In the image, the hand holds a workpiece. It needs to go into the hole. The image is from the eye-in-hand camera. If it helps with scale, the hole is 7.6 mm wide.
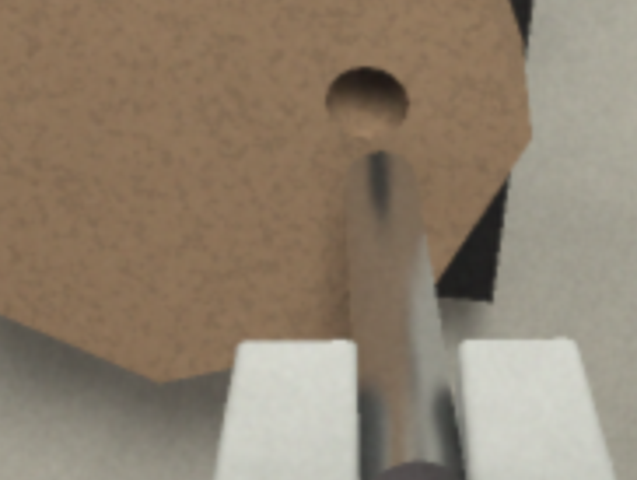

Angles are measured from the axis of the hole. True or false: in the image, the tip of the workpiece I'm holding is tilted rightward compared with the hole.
False
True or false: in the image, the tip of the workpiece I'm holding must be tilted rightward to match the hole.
True
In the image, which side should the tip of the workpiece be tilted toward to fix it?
Right
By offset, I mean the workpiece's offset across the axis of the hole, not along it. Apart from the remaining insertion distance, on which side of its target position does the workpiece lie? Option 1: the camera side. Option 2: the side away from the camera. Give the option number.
2
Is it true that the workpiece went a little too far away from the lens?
Yes
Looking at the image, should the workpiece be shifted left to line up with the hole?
Yes
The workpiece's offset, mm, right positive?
1.9 mm
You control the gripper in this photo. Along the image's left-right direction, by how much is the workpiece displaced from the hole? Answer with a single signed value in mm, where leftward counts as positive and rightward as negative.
-1.9 mm
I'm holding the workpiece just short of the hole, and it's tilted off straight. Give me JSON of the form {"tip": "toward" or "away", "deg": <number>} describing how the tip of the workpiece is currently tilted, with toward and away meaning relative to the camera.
{"tip": "away", "deg": 7.0}
